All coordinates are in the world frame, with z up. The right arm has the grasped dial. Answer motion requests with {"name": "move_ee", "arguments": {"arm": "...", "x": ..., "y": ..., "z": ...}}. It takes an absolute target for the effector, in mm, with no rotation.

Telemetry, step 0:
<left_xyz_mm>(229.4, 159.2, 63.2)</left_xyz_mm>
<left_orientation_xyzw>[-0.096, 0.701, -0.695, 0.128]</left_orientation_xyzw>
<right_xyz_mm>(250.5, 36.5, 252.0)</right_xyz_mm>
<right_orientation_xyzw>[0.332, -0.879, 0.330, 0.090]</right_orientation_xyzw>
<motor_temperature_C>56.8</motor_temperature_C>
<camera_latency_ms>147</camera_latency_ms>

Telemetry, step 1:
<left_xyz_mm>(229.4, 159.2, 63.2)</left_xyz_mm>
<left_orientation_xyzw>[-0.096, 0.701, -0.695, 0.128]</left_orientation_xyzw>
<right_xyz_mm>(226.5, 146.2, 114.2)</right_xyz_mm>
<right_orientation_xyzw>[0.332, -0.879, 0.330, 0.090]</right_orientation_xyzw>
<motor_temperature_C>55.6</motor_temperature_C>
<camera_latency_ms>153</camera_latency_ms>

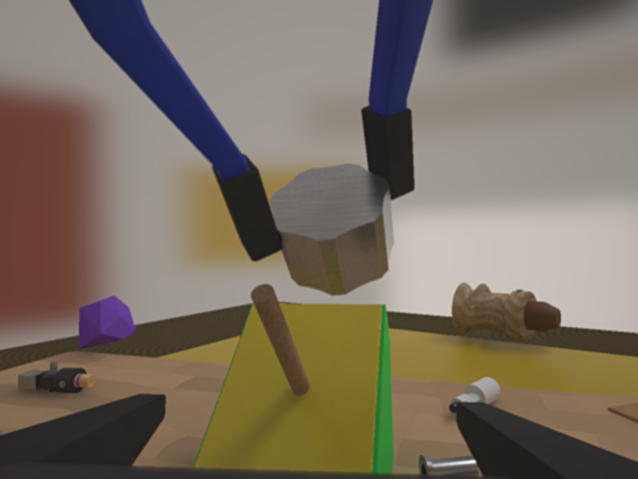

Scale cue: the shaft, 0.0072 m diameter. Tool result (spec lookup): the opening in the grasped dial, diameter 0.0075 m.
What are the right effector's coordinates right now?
(226.5, 146.2, 114.2)
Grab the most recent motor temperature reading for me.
55.6 C
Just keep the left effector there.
{"name": "move_ee", "arguments": {"arm": "left", "x": 229.4, "y": 159.2, "z": 63.2}}
